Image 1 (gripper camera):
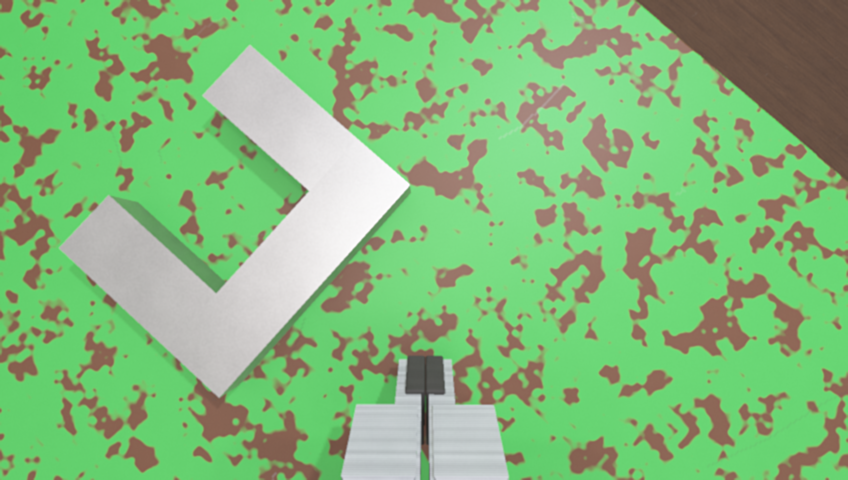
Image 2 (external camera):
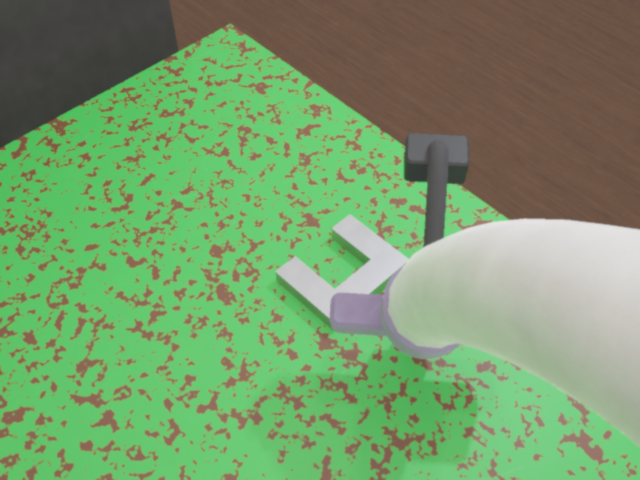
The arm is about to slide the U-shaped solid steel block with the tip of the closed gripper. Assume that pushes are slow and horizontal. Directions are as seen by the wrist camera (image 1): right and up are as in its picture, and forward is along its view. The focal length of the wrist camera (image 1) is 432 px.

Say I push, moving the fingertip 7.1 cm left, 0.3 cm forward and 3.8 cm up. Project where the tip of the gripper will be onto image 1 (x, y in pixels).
(225, 271)

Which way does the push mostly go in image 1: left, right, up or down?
left

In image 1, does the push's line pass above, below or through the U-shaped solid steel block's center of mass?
Below it

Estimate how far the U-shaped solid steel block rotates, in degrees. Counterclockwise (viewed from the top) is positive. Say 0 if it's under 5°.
-30
